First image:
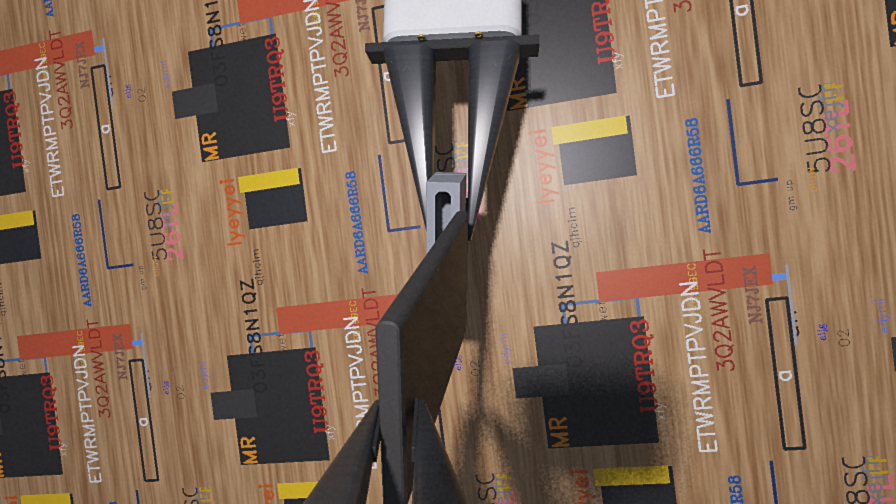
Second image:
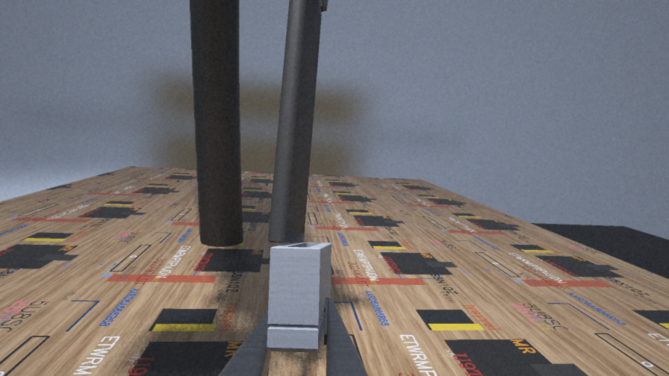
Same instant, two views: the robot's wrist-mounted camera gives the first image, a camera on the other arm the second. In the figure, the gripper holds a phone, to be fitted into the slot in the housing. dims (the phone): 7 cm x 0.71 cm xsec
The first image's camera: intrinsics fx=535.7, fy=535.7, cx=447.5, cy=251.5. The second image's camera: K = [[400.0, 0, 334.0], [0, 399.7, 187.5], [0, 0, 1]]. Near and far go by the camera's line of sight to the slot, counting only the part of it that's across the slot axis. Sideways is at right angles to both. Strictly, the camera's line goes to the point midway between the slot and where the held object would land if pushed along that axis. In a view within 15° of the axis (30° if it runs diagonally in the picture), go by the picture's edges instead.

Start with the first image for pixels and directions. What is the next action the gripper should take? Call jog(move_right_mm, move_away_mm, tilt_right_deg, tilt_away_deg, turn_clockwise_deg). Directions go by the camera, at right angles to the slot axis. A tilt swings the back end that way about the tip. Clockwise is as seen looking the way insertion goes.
jog(-12.6, -5.0, 2, -2, 0)
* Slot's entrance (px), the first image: (442, 256)
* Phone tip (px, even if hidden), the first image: (461, 273)
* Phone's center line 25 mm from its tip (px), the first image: (453, 290)
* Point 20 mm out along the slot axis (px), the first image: (437, 268)
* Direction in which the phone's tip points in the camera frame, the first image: [0.18, -0.30, 0.94]
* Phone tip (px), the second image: (288, 242)
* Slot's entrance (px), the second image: (307, 244)
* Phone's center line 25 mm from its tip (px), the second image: (292, 190)
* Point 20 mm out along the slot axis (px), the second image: (308, 201)
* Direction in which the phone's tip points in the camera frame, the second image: [-0.07, 0.99, -0.13]
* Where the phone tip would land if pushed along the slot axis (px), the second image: (288, 243)
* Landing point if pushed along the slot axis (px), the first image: (461, 273)

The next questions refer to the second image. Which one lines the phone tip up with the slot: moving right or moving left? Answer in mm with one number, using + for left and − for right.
-8.9
